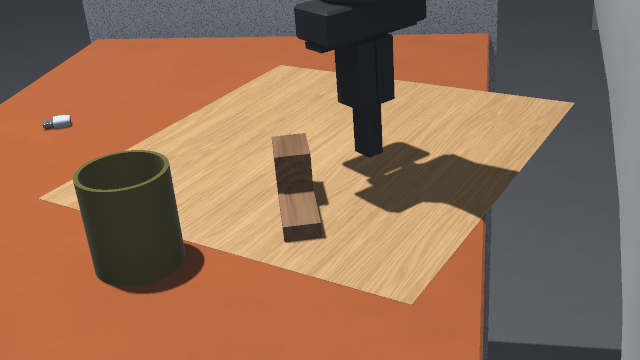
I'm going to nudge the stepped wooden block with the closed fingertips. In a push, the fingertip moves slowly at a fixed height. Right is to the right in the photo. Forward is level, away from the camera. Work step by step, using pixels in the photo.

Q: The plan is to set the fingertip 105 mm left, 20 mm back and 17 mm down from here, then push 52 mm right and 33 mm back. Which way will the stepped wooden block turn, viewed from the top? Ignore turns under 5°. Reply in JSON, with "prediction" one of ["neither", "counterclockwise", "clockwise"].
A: Center of mass: (294, 181)
Path: (252, 187) to (310, 201)
Looking along the push, its line passes 12 mm right of the center of mass.
Pushing on the right turns it counterclockwise.
Answer: {"prediction": "counterclockwise"}
